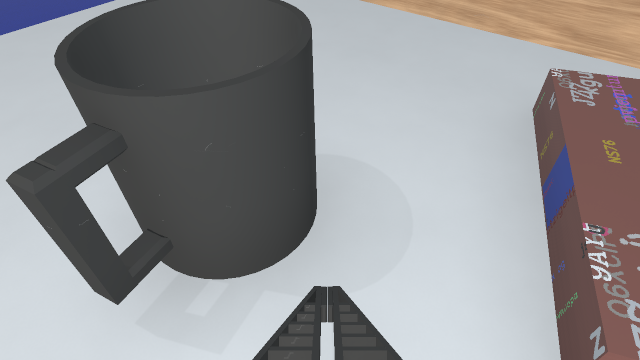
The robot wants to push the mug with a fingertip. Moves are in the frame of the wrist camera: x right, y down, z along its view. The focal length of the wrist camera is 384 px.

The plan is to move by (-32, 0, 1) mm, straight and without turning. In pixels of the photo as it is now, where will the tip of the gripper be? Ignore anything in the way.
(241, 291)

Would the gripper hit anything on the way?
No

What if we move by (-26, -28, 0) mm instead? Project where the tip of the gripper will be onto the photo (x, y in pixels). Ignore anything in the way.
(257, 218)

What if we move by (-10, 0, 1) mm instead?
(299, 292)

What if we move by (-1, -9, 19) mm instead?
(323, 258)

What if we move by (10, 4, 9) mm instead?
(351, 298)
